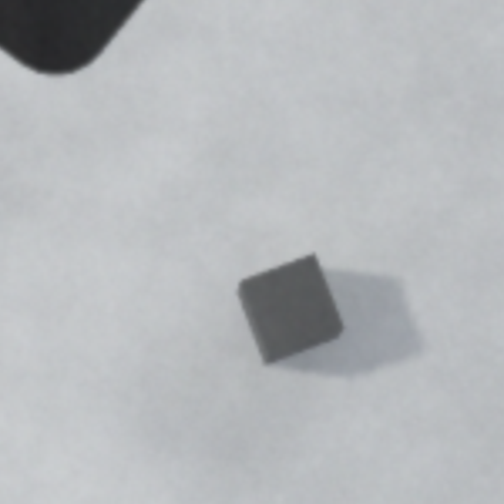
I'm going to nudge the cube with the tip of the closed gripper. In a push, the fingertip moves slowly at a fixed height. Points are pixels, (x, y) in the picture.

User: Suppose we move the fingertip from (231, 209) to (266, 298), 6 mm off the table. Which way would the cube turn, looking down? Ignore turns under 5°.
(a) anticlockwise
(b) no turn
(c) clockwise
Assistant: a
